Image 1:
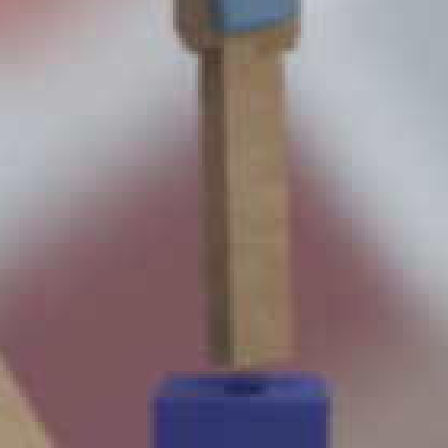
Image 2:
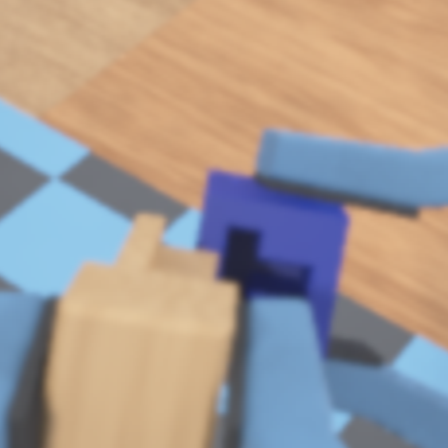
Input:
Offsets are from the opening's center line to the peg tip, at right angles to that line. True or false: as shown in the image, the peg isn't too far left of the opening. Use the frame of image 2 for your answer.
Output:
False

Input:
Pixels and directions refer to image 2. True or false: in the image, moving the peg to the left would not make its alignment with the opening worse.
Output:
False

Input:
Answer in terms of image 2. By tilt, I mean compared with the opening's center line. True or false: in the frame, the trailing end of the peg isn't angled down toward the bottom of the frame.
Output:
False

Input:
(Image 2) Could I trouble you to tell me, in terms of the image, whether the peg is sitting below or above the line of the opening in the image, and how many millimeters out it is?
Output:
Above, 3 mm

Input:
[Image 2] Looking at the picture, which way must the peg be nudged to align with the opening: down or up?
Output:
Down
